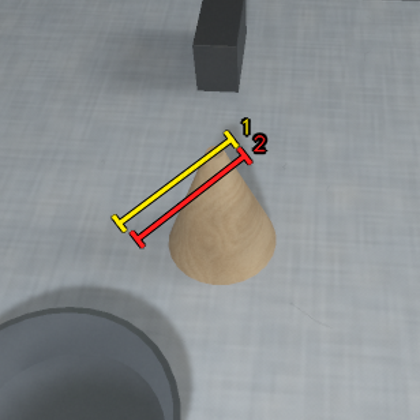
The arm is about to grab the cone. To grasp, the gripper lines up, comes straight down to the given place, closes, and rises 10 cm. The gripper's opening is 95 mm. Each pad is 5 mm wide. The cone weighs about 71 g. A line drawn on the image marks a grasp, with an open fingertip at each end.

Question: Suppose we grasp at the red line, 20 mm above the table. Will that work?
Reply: No
